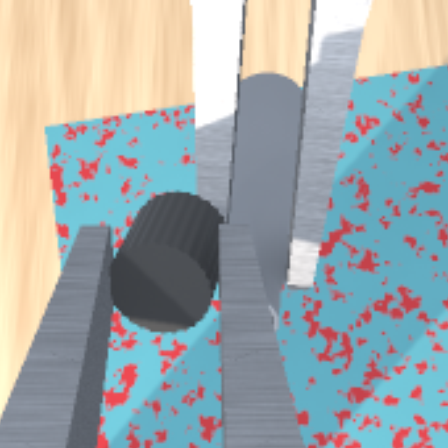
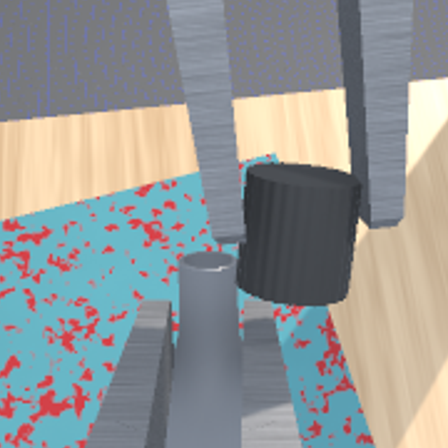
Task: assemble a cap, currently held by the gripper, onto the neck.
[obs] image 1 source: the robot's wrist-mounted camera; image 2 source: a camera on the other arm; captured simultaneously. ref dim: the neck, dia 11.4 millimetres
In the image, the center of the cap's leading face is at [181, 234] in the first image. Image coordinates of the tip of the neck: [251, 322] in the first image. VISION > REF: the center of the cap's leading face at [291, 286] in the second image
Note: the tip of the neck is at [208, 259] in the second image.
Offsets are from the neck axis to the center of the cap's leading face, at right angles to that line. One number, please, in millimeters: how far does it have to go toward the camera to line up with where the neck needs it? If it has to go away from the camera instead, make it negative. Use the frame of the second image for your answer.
-20.6 mm
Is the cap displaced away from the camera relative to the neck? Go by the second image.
No
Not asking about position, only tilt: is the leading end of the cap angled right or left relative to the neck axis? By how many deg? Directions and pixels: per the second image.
Left, 6°
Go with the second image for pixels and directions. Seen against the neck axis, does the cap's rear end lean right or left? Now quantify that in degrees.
Right, 6°
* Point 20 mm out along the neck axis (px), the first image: [246, 386]
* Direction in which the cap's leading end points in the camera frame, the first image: [0.19, -0.45, 0.87]
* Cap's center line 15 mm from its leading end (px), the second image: [301, 198]
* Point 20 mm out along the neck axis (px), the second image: [206, 156]
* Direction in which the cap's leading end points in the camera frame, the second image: [-0.10, 0.96, 0.25]
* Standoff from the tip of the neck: 2.1 mm
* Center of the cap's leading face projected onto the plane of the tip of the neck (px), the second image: [291, 298]
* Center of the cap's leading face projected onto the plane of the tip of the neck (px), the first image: [183, 228]
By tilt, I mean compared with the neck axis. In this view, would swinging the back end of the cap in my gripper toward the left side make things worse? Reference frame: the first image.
Yes
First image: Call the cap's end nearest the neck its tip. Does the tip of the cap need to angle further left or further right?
Further left
